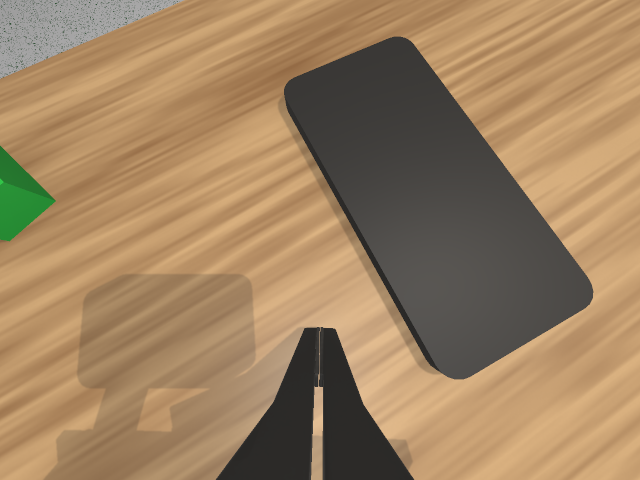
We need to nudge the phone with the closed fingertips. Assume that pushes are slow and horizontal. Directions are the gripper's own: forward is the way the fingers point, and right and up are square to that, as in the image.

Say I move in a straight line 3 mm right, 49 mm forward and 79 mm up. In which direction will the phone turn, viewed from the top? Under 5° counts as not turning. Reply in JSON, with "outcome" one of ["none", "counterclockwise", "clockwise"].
{"outcome": "clockwise"}

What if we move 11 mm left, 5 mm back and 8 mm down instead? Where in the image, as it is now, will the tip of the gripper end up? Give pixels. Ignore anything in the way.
(290, 357)
